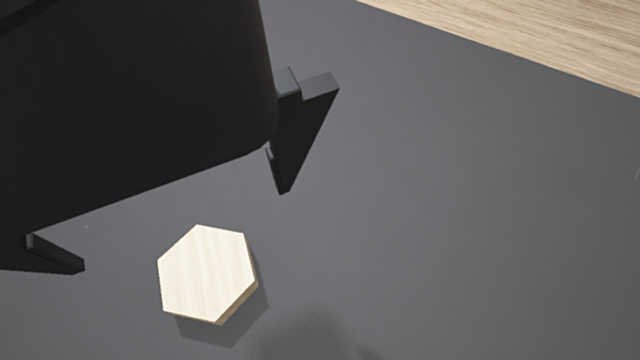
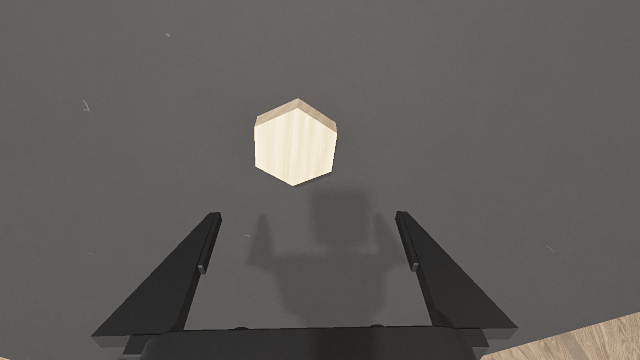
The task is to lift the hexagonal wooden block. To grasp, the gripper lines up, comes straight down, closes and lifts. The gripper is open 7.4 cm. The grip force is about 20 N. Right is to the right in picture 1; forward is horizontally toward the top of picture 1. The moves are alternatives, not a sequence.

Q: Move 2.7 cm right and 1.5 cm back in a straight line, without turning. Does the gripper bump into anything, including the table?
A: No

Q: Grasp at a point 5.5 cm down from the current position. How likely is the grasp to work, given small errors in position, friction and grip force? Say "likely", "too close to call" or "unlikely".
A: likely

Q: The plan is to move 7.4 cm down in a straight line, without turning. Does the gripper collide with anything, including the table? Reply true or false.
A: true
